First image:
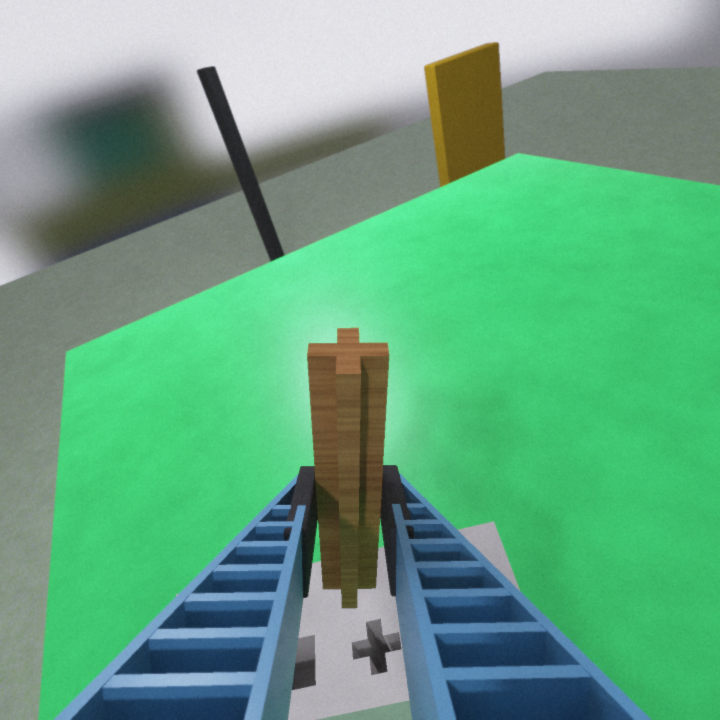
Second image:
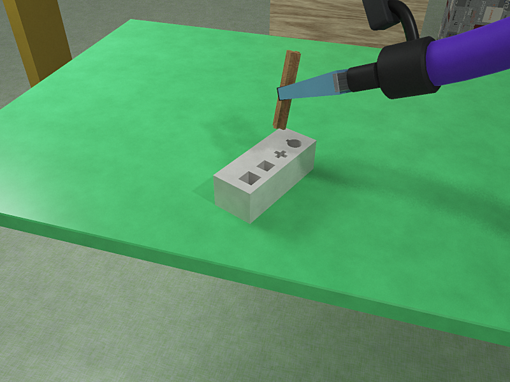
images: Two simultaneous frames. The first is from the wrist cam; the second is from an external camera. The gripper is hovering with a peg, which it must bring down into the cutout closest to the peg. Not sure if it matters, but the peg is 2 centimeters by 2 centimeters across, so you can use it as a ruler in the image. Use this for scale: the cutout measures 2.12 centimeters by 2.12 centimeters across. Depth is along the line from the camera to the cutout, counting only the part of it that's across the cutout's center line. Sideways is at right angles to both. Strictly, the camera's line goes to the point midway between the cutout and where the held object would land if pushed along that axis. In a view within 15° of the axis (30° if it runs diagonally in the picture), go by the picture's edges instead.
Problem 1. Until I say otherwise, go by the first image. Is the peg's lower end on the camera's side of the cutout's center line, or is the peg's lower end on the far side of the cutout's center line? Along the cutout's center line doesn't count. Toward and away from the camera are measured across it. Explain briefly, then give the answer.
The first image: lower end at (349, 581), cutout at (376, 645)
The second image: lower end at (279, 127), cutout at (280, 154)
Let g be the gap along the axis, d the offset away from the first image's camera, and s the offset to the right in the first image
s ≈ 2.2 mm
In the first image it looks 22.9 mm out along the axis: 0.41 g + 0.91 d - 0.01 s = 22.9
In the second image it looks 38.4 mm out along the axis: 0.82 g + 0.12 d + 0.56 s = 38.4
Solving: g = 44.6 mm, d = 5.1 mm
Final answer: Far side

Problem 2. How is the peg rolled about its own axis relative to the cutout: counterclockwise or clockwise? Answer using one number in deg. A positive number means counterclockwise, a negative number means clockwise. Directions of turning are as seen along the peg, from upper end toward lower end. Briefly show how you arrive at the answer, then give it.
Across its lower end, its midline runs from (323, 582) to (375, 581)
Matched to the cutout, that would run from (323, 584) to (375, 579)
So it's rolled about 4° clockwise
Final answer: -4

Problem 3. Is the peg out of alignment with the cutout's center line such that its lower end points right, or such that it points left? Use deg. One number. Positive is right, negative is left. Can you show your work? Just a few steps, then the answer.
Lower end at (349, 581)
50 mm back along its center line: (349, 497)
If it were straight, that would be at (309, 504)
The difference has a component of 37.3 px right
At about 3.2 px/mm, that's 37.3 / 3.2 = 11.7 mm
Its upper end leans asin(11.7 / 50) = 14° that way, so its lower end points left
Final answer: -14

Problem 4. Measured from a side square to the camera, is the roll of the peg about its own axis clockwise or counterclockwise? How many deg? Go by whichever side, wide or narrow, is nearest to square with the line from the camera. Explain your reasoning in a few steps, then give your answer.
Across its lower end, its midline runs from (323, 582) to (375, 581)
Square to the camera, that would run from (323, 582) to (375, 581)
So it's rolled about 0°
Final answer: 0 degrees
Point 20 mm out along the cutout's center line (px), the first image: (365, 625)
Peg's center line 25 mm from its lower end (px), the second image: (282, 110)
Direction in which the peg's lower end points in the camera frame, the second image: [-0.16, 0.87, 0.46]
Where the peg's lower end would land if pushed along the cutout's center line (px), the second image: (277, 152)
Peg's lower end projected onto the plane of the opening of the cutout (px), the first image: (374, 632)
